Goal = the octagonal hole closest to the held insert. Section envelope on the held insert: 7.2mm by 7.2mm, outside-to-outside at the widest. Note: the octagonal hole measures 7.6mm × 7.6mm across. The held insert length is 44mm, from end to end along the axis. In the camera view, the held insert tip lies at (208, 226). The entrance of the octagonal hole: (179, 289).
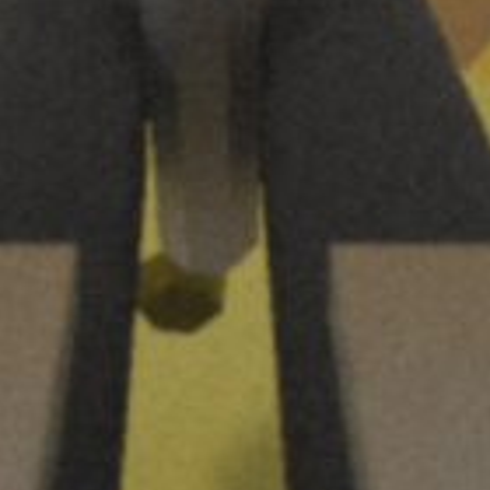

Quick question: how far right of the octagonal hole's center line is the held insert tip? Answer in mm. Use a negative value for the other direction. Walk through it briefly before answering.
Bottom at (208, 226), octagonal hole at (179, 289)
Gap along the axis ≈ 18.6 mm
Pushed straight in, it lands at (212, 338)
Its miss has a component of 30.4 px right
Scale that way ≈ 12.29 px/mm
Offset = 30.4 / 12.29 = 2.5 mm
Final answer: 2.5

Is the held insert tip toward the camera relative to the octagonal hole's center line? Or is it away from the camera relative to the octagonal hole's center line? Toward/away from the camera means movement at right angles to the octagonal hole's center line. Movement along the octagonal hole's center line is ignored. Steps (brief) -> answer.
Bottom at (208, 226), octagonal hole at (179, 289)
Gap along the axis ≈ 18.6 mm
Pushed straight in, it lands at (212, 338)
Its miss has a component of 50.9 px toward the camera
Scale that way ≈ 11.61 px/mm
Offset = 50.9 / 11.61 = 4.4 mm
Final answer: toward

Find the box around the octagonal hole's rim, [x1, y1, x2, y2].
[131, 245, 227, 334]

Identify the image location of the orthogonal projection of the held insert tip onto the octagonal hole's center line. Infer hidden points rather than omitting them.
(172, 174)
